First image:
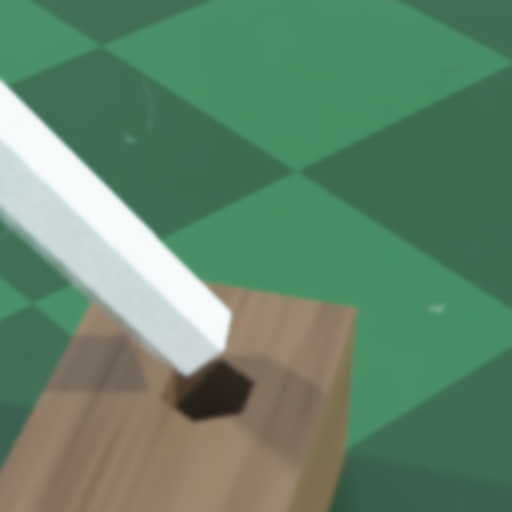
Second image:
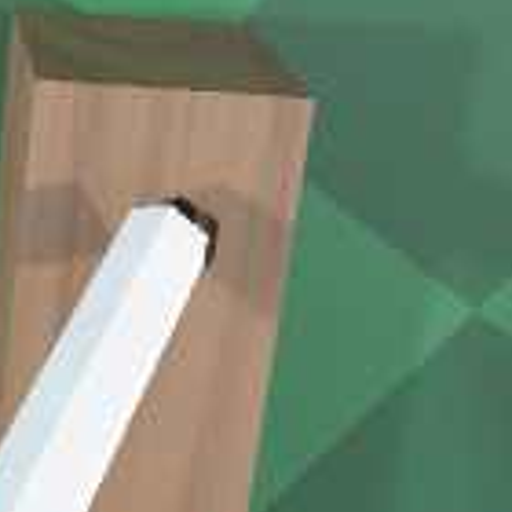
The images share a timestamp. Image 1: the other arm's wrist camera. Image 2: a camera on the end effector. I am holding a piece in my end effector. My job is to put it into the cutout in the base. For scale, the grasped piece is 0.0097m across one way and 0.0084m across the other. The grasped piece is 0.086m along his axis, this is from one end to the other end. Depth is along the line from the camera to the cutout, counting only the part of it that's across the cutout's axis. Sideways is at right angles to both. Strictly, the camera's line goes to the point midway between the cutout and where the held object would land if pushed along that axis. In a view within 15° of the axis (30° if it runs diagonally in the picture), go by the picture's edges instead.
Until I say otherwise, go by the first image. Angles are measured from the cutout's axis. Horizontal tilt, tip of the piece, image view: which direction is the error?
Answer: Right
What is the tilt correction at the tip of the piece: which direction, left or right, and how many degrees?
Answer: Left, 33°
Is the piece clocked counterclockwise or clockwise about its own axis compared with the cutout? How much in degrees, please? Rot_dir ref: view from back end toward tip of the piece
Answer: 0°
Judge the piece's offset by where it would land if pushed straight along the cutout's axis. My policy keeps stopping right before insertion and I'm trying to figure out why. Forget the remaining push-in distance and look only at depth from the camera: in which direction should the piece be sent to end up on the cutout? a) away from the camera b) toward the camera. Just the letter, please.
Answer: b
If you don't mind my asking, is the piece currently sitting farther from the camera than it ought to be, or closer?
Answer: farther
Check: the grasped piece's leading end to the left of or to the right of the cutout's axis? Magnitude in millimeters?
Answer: 1.2 mm left
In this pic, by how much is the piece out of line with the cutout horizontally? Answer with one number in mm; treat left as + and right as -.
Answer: +1.2 mm
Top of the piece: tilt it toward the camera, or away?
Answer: Away
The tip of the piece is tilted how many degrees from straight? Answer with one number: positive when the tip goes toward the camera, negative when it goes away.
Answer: -12°
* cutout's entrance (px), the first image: (207, 389)
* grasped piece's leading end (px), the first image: (194, 337)
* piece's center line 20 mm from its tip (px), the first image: (84, 233)
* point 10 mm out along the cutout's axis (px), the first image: (206, 318)
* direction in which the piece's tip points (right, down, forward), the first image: [0.54, 0.41, 0.74]
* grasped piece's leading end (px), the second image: (166, 237)
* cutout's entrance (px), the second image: (174, 240)
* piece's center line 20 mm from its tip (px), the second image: (99, 368)
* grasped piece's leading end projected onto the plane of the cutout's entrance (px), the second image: (158, 217)
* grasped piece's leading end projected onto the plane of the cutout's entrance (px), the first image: (195, 370)
